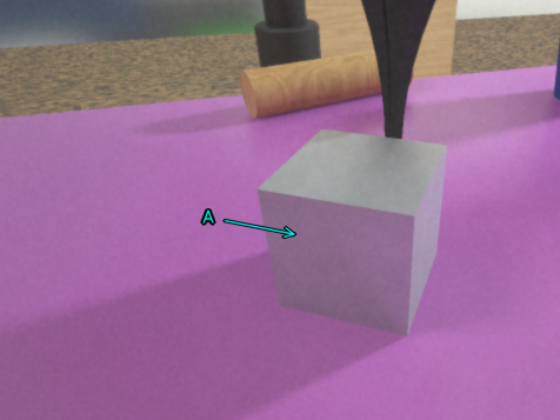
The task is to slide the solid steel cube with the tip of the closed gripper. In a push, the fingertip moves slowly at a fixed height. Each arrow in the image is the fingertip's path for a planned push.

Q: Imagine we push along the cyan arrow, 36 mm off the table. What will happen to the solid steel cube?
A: It slides, and turns counterclockwise by about 15° (seen from above).
